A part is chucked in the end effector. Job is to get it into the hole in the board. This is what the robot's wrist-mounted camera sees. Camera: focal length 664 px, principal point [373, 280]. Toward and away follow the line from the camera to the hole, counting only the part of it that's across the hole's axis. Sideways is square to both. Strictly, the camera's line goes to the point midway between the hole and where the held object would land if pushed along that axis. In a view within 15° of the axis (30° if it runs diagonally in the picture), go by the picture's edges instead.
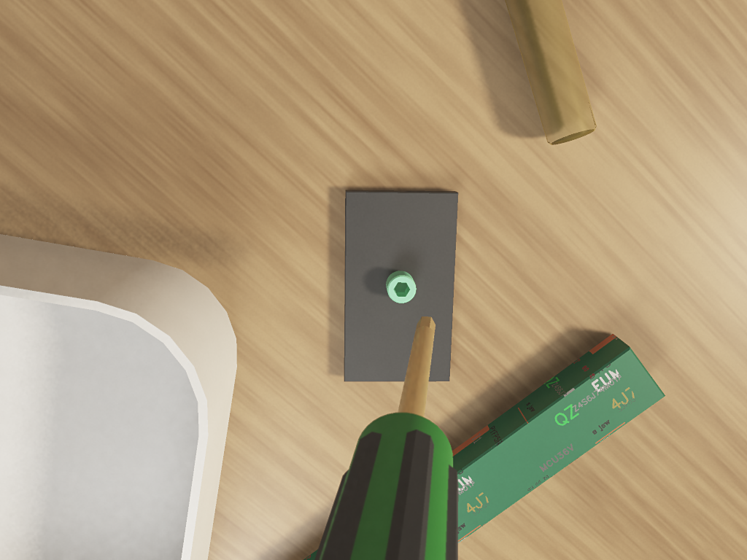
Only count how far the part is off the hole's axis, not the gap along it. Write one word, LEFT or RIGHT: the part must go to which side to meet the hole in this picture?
LEFT

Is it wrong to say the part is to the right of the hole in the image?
No

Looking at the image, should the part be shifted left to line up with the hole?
Yes

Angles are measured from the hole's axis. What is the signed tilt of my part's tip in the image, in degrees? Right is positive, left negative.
9°

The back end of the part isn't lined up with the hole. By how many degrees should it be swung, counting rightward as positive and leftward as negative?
+9°

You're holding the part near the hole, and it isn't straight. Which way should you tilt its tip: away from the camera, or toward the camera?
toward

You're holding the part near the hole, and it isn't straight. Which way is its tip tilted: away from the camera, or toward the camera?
away
